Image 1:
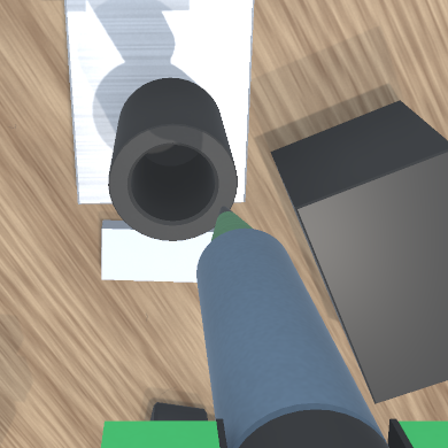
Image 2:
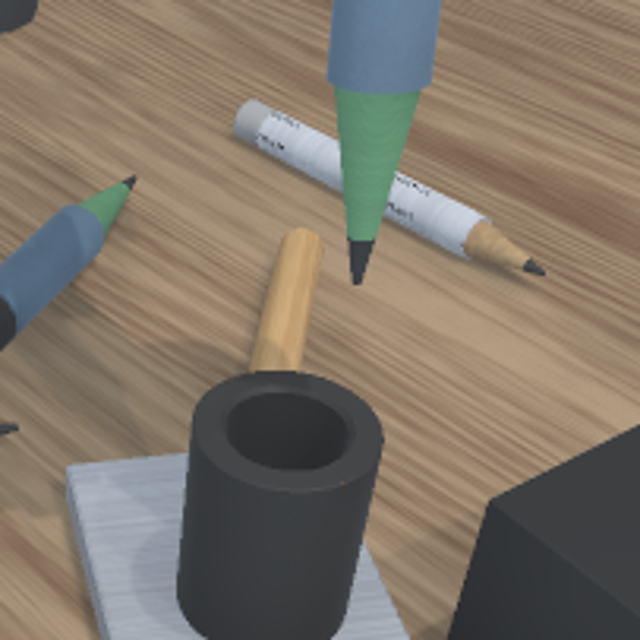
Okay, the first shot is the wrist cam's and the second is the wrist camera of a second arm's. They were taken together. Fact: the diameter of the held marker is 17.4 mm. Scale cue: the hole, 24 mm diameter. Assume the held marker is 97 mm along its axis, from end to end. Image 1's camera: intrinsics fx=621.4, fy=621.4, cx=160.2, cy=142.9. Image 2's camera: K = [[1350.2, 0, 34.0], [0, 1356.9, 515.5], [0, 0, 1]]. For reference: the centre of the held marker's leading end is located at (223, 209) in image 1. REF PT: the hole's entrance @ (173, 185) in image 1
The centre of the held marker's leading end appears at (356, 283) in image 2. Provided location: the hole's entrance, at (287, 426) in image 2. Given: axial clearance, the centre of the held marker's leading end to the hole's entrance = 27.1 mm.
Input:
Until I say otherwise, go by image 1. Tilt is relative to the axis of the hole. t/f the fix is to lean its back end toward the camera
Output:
false
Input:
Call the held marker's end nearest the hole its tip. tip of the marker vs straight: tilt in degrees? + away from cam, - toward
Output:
+10°
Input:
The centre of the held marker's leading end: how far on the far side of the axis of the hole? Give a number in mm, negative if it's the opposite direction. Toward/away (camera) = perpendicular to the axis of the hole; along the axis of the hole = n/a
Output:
-4.9
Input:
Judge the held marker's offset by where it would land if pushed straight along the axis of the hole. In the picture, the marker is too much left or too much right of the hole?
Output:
Too much right
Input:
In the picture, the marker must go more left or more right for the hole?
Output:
More left
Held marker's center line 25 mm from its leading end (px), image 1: (236, 248)
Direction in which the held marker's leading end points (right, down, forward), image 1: [0.00, -0.21, 0.98]
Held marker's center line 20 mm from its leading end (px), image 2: (367, 177)
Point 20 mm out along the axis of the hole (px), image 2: (300, 341)
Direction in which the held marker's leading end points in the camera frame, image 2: [0.03, 0.83, 0.55]
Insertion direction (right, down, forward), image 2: [0.01, 0.73, 0.68]
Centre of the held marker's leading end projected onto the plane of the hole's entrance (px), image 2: (335, 400)
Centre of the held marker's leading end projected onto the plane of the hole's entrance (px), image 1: (214, 164)
